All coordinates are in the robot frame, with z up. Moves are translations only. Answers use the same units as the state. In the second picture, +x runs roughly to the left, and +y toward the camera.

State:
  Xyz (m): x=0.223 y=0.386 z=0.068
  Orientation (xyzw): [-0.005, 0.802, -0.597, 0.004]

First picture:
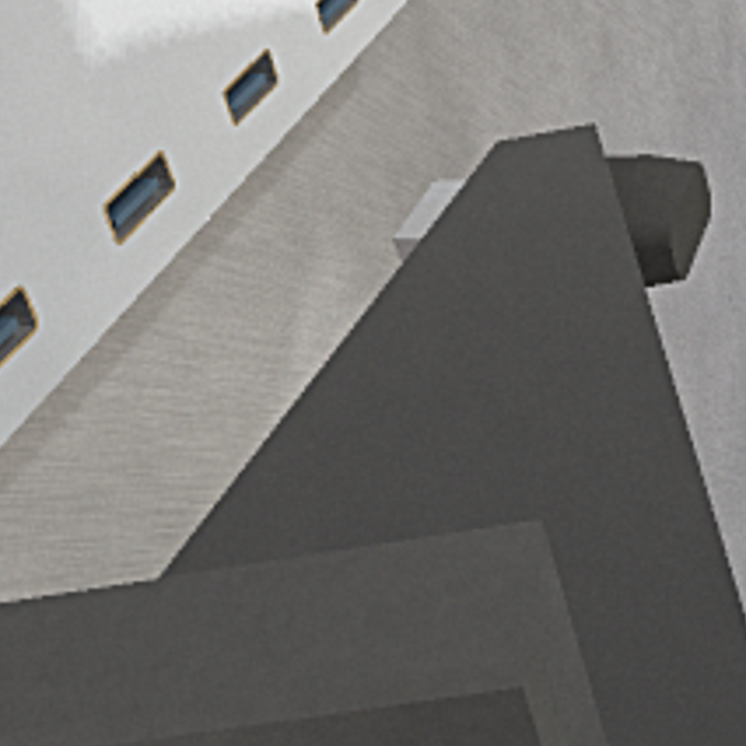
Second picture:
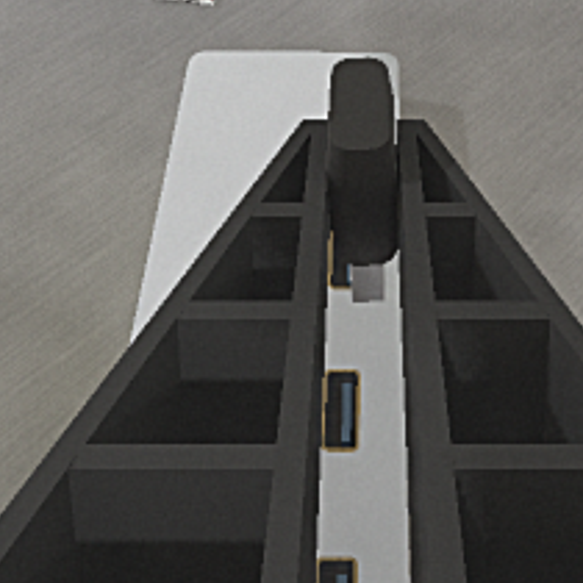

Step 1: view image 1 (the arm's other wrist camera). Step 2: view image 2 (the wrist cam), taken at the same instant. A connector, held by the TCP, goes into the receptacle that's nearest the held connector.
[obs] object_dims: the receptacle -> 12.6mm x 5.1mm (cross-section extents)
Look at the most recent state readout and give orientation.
[-0.005, 0.802, -0.597, 0.004]

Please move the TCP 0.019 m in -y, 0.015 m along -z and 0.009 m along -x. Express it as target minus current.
x=-0.009 y=-0.019 z=-0.015
